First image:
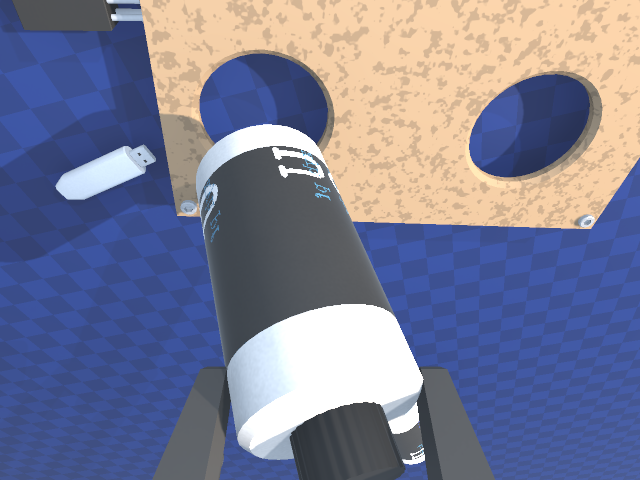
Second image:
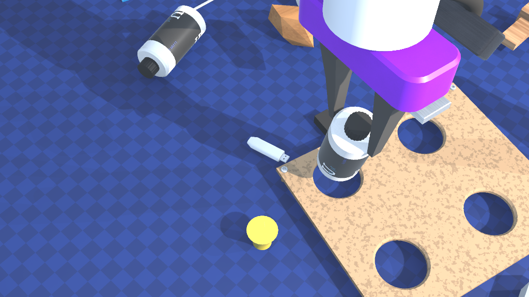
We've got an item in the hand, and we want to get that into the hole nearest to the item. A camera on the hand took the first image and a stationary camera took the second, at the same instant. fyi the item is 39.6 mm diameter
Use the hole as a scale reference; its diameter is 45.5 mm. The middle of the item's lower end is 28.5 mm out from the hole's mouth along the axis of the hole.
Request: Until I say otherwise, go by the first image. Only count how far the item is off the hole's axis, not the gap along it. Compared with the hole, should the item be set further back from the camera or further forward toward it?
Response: Further forward
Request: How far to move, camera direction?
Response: 2.7 mm toward the camera.
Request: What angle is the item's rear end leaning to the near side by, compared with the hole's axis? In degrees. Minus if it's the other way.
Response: -4
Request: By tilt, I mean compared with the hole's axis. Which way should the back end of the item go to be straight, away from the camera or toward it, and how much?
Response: Toward the camera, 4 degrees.
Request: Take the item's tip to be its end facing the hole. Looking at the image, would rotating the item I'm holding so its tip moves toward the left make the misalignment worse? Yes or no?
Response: Yes
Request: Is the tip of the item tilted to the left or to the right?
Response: The tip is tilted to the left.
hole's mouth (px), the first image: (264, 121)
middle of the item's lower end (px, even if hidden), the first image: (260, 175)
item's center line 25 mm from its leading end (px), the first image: (278, 234)
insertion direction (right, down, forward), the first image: [-0.06, -0.70, 0.72]
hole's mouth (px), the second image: (337, 175)
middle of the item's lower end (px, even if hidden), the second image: (338, 160)
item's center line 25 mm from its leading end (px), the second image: (343, 151)
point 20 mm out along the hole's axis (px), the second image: (339, 164)
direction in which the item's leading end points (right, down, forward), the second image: [-0.06, 0.33, 0.94]
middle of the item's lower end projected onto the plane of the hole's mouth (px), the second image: (334, 177)
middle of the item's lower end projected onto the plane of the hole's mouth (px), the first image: (264, 127)
